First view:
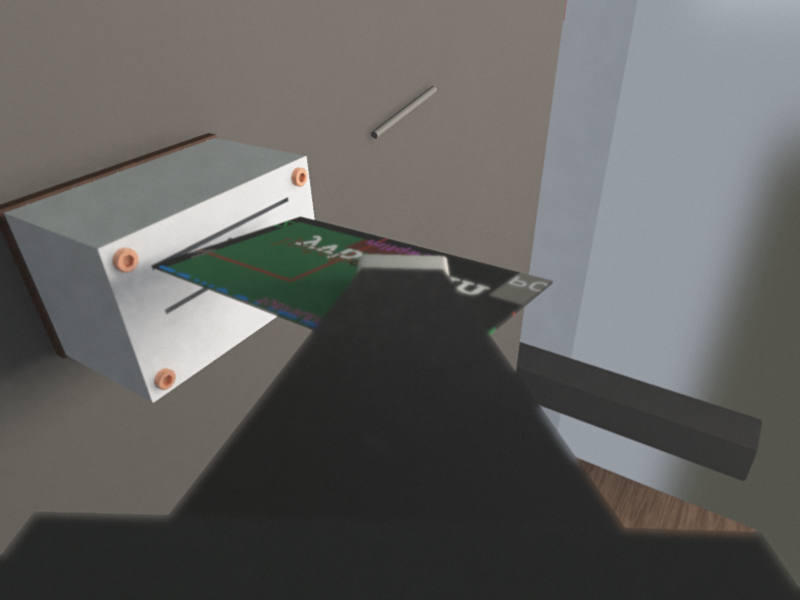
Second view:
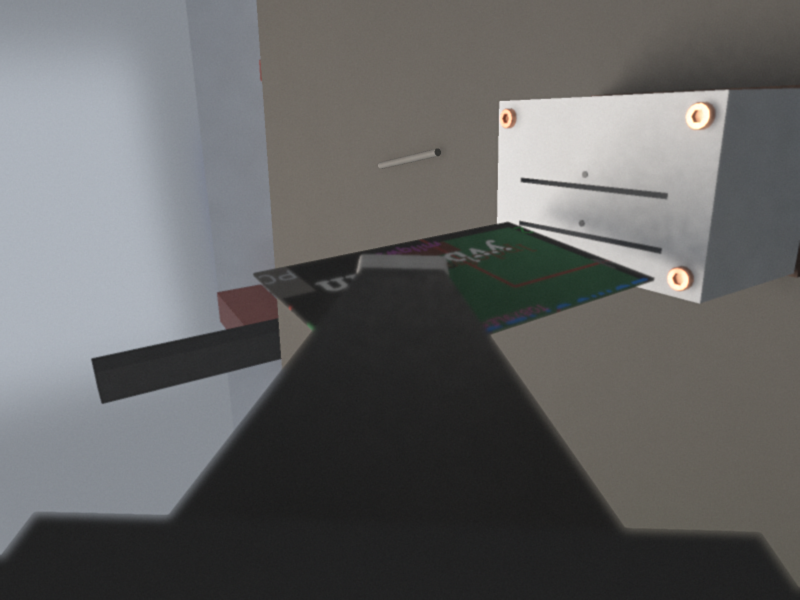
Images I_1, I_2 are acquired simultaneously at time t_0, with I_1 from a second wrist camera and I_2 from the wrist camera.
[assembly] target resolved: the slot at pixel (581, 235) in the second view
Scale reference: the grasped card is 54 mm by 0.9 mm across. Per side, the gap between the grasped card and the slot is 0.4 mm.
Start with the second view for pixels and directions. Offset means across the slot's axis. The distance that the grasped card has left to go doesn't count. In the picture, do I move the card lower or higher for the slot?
Move it higher in the picture.
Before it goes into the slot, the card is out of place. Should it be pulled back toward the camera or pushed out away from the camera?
Pushed out
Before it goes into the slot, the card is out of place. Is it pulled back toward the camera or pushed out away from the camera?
Pulled back
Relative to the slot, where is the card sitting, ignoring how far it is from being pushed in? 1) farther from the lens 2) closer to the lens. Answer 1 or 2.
2
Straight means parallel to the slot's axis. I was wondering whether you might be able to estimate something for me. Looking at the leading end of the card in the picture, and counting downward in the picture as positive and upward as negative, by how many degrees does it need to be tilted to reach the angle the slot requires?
+2°
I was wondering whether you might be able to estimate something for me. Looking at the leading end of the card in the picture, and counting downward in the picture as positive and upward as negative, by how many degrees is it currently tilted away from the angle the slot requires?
-2°
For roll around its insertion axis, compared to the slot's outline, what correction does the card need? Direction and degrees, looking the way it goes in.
Counterclockwise 8°
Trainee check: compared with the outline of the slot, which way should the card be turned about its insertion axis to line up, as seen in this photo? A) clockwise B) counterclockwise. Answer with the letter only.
B
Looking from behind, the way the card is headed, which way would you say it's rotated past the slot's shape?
Clockwise.
